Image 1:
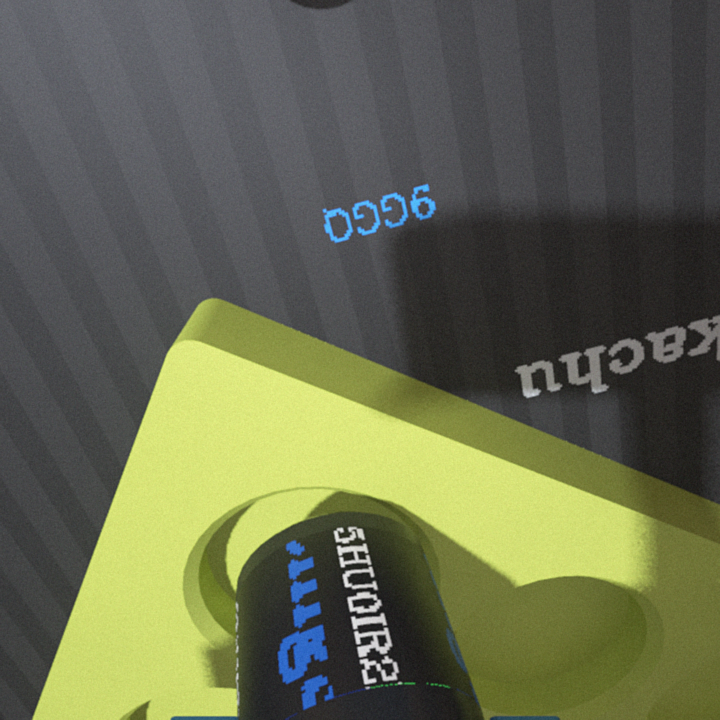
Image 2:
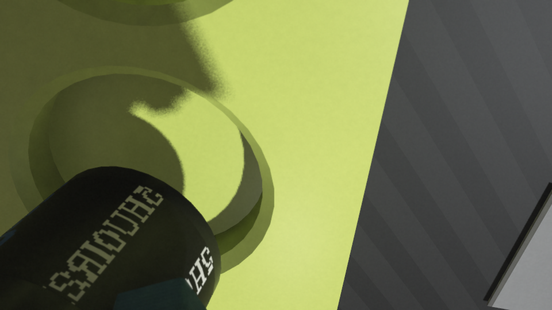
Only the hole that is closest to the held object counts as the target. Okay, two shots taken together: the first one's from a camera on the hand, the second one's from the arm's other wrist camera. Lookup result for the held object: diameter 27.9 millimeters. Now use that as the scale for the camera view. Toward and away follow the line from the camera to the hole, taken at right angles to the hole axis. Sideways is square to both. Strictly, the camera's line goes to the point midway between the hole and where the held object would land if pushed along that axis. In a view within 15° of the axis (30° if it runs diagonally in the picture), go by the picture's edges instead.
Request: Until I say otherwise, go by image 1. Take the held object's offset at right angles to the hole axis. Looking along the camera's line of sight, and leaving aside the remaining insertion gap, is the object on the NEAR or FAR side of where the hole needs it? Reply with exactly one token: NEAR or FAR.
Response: NEAR

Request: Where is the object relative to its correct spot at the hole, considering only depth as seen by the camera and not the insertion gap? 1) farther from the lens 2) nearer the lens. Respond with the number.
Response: 2

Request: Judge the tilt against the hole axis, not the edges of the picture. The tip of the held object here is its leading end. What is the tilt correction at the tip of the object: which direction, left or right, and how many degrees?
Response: Right, 8°

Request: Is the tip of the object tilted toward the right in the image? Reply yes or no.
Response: no

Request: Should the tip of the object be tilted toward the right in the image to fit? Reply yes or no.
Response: yes

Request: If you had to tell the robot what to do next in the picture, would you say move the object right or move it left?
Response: I'd say move it left.

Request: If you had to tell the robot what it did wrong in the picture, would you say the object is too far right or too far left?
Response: I'd say it's too far right.

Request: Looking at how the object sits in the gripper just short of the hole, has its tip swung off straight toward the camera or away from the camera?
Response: Its tip has swung 7° toward the camera.

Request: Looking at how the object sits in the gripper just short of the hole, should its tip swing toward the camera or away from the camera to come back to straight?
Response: Its tip should swing 7° away from the camera.
